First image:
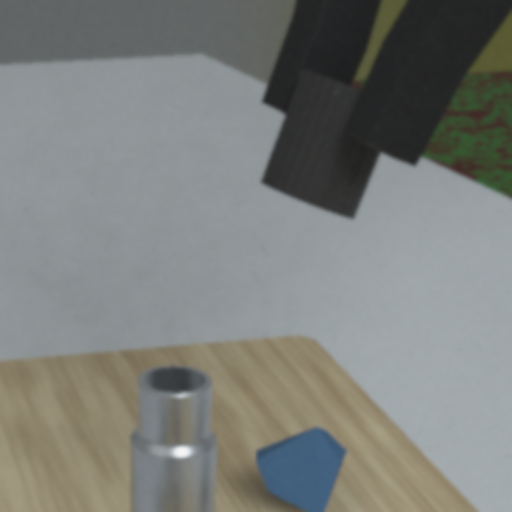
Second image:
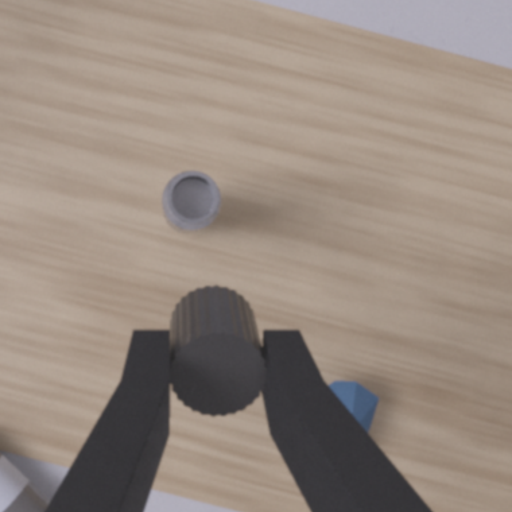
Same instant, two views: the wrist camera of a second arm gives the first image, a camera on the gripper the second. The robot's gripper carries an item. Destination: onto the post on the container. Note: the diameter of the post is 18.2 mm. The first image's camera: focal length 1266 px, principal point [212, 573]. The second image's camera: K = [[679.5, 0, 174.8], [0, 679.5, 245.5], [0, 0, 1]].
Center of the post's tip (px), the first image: [174, 379]
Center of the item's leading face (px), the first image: [307, 200]
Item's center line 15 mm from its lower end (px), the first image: [330, 139]
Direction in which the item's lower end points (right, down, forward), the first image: [-0.35, 0.87, 0.34]
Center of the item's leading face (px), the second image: [212, 323]
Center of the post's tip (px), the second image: [193, 197]
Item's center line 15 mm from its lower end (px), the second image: [215, 350]
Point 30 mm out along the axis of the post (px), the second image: [197, 190]
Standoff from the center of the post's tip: 37.6 mm
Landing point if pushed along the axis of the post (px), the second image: [205, 311]
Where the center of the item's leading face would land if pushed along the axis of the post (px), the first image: [296, 345]

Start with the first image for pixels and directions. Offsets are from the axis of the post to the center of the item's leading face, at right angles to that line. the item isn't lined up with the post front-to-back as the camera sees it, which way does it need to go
forward, toward the camera

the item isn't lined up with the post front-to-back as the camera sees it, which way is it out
back, away from the camera

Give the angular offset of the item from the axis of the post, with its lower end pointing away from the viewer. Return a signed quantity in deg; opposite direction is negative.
-12

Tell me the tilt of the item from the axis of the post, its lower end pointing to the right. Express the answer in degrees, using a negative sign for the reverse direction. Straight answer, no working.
-18

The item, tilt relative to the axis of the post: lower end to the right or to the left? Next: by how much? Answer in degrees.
Left, 18 degrees
